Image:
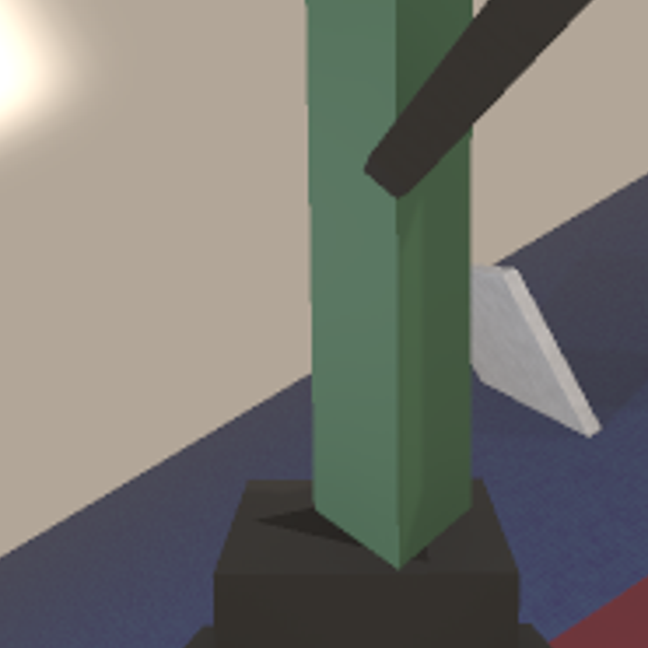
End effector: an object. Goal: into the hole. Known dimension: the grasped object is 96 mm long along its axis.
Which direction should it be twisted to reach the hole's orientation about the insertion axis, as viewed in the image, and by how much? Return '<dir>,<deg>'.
counterclockwise,29.8
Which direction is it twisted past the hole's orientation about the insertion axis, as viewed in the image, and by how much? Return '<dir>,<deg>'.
clockwise,29.8
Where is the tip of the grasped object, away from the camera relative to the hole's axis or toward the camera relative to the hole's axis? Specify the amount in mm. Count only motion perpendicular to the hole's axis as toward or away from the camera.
5 mm toward
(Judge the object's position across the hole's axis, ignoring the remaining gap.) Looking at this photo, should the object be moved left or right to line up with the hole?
It should be moved left.
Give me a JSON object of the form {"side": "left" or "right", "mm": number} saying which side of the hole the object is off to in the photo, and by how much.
{"side": "right", "mm": 5}
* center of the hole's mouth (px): x=365, y=519
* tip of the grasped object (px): x=394, y=532
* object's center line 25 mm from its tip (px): x=393, y=378
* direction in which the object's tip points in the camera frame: [0.01, 0.99, 0.12]
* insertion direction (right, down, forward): [0.01, 0.99, 0.12]
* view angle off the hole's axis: 67.5°
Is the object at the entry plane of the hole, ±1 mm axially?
yes
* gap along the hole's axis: 0 mm
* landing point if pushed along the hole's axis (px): x=394, y=533
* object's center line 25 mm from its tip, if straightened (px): x=393, y=378
